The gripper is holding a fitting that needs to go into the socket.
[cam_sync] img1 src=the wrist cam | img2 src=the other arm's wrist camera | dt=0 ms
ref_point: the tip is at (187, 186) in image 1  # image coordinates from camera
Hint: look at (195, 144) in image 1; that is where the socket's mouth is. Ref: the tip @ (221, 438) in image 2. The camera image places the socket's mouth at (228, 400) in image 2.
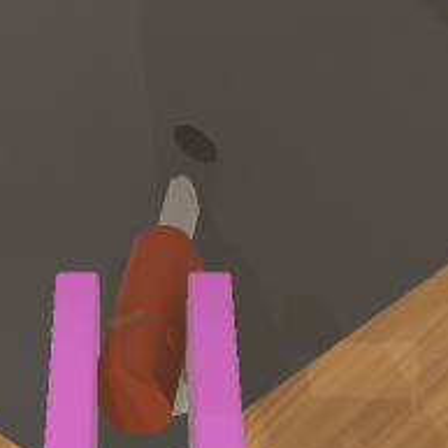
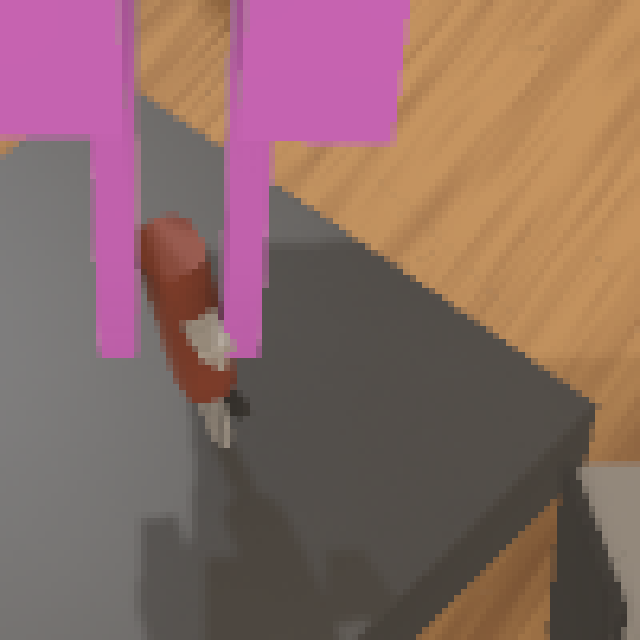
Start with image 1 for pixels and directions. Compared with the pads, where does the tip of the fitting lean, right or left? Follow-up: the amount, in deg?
10° right
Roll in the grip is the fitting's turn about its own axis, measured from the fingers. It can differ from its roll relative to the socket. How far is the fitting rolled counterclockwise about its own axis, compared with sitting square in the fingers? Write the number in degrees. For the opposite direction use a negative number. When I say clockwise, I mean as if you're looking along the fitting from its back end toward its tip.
27
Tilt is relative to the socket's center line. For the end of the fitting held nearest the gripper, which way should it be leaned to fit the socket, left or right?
right
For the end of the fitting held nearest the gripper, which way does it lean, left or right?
left
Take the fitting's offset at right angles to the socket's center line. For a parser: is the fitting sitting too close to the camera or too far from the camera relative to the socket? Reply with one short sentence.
It is too far from the camera.
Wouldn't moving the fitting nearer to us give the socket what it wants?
Yes
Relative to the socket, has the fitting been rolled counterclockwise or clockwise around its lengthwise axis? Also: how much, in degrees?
20° clockwise
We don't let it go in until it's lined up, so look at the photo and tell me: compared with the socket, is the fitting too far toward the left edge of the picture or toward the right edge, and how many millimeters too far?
Toward the left edge, 0.8 mm
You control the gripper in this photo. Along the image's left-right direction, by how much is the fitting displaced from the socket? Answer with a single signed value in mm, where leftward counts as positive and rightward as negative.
+0.8 mm
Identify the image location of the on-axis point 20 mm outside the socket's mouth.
(192, 249)
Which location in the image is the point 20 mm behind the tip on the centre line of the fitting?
(159, 292)
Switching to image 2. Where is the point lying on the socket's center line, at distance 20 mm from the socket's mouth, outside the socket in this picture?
(224, 300)
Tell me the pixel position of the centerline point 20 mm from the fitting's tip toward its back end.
(194, 340)
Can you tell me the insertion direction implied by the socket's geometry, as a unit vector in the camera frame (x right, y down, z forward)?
[0.01, 0.55, 0.84]
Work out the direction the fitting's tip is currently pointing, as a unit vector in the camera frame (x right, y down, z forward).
[0.14, 0.54, 0.83]
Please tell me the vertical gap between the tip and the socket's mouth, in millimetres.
0.3
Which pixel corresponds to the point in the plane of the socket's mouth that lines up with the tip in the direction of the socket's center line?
(221, 439)
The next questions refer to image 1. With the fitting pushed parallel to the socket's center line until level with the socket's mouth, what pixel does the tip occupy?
(187, 185)
